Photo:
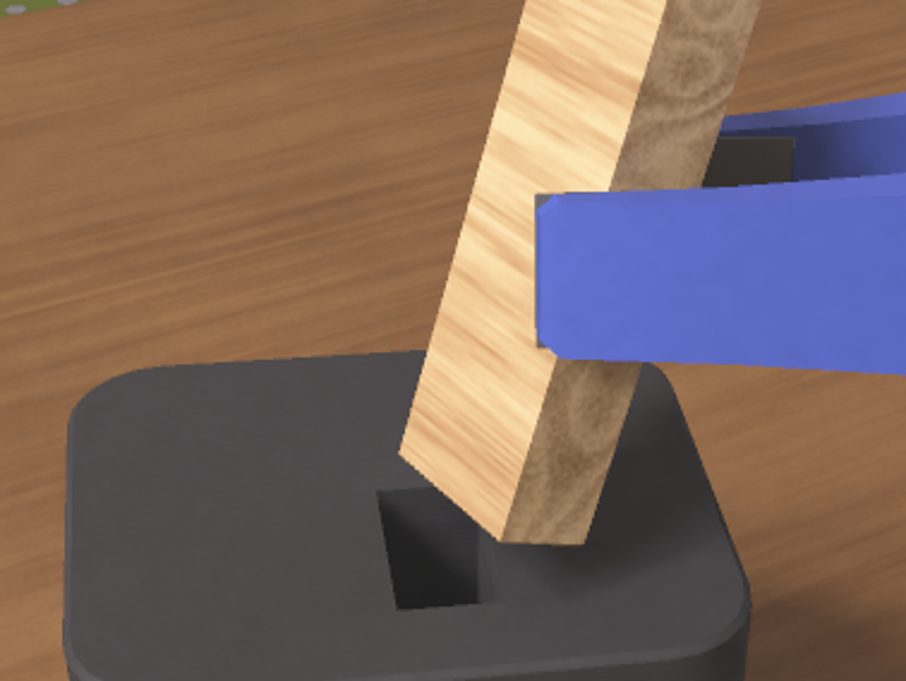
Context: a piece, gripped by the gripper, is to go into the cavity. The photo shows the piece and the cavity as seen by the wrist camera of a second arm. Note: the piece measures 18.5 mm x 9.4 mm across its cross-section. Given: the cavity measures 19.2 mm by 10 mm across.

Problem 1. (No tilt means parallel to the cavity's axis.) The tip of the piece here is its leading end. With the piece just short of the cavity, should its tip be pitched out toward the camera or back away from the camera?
Back away from the camera
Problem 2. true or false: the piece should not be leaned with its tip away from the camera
false
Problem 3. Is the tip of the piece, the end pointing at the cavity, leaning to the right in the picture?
No
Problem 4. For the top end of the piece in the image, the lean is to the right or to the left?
right
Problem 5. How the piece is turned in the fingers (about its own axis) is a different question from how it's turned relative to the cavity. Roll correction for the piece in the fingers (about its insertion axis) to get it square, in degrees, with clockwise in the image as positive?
24°
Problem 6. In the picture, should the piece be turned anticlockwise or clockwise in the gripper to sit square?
clockwise
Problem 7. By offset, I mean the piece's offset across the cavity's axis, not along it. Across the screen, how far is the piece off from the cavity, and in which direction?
4.8 mm to the right
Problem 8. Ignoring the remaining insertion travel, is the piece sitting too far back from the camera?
No.
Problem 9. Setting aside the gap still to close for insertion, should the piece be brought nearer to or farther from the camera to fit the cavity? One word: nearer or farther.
farther
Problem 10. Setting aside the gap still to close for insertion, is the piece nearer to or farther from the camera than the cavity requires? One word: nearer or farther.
nearer
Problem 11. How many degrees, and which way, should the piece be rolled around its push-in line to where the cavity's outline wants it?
22° clockwise.
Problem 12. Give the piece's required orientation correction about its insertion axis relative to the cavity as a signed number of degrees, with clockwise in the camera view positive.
22°
